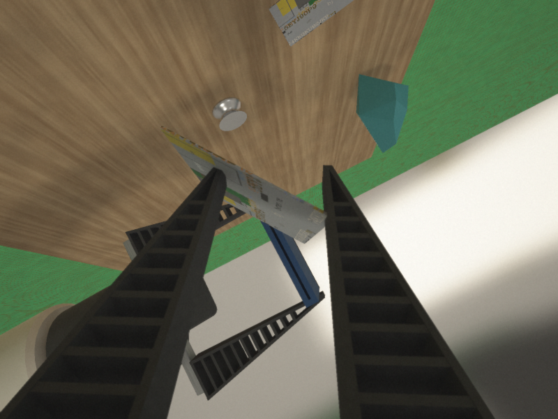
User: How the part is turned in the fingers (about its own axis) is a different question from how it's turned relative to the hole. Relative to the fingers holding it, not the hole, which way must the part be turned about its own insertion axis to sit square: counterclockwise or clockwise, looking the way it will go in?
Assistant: Counterclockwise

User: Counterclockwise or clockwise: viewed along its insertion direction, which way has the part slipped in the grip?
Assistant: It has slipped clockwise in the grip.

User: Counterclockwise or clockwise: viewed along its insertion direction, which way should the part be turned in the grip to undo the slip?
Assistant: It should be turned counterclockwise in the grip.

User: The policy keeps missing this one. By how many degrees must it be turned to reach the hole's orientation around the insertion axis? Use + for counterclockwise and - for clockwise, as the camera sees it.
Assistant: -34°

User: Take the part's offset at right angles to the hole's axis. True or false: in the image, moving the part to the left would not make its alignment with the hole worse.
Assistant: False

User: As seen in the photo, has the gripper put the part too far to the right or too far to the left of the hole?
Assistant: It has put it too far to the left.

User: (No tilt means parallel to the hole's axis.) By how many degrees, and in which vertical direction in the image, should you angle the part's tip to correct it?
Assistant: 8° up

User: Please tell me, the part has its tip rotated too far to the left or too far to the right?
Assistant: Too far to the left.

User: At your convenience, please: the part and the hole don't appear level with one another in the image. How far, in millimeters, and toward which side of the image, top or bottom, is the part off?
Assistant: Toward the top, 17.3 mm

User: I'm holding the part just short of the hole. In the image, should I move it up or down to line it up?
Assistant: down
